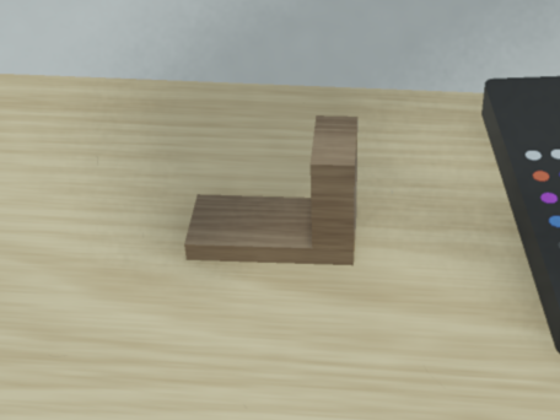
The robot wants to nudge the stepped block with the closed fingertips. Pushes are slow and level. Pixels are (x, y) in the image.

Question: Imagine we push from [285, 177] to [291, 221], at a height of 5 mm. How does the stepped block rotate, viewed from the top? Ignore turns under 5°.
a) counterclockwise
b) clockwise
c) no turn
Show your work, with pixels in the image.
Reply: In the image, it goes mostly down.
The center of mass is at [306, 204]. Projected to the push's height, it's at [306, 229].
The push's line passes left of the center of mass.
Pushing down, left of the center of mass, turns it counterclockwise.
Answer: a
